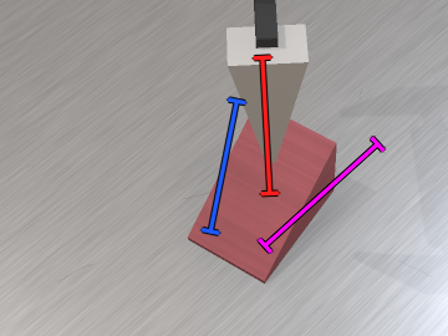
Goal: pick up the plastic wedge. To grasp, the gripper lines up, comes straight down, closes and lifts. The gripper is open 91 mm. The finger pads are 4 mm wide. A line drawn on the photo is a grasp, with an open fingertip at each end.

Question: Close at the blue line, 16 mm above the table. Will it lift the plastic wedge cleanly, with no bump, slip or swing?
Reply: No
